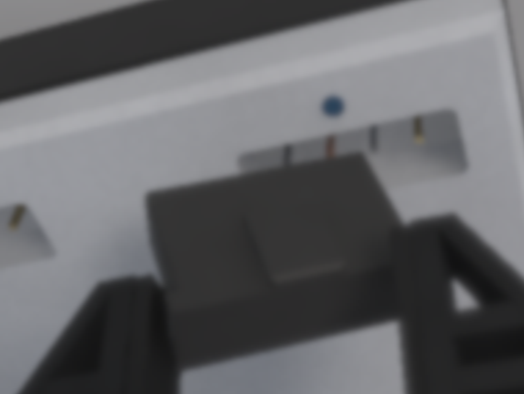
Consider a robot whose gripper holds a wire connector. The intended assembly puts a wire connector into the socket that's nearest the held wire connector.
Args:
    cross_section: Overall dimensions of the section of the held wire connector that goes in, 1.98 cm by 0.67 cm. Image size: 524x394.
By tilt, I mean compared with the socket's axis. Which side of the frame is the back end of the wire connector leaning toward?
Right
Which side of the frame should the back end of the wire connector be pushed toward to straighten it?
Left
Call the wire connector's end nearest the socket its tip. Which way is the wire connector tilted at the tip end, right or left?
Left
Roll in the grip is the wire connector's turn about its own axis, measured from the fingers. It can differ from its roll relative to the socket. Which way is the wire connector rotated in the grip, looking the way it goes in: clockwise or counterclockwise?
clockwise
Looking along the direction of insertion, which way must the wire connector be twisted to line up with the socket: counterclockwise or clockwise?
counterclockwise
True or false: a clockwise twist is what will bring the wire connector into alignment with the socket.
False
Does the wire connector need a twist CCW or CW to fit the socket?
It needs an 18° twist CCW.
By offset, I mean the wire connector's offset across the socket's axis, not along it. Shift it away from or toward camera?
Toward
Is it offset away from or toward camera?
Away
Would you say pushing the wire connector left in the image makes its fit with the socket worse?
Yes
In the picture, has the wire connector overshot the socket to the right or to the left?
It has overshot to the left.
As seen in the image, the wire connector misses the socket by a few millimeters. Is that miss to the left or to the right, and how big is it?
To the left, 8.3 mm
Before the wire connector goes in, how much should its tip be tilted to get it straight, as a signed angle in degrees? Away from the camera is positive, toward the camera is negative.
+4°
